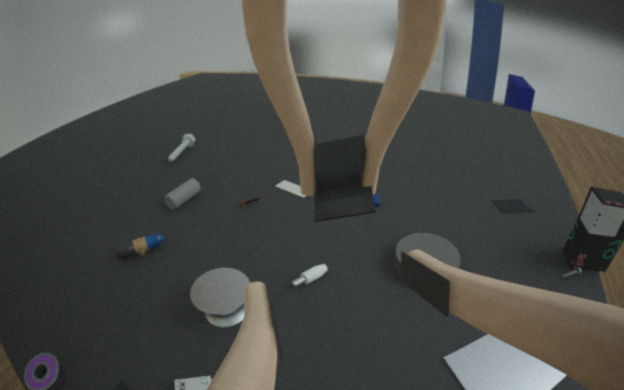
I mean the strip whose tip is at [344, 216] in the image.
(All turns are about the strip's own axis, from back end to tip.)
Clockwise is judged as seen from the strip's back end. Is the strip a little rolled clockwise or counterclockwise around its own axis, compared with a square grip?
clockwise
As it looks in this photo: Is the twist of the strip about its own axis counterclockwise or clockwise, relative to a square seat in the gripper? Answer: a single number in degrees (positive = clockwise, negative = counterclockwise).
-14
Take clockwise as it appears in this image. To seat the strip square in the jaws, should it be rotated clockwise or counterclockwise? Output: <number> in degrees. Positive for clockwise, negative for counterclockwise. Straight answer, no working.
14
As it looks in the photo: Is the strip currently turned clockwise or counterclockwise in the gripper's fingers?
counterclockwise
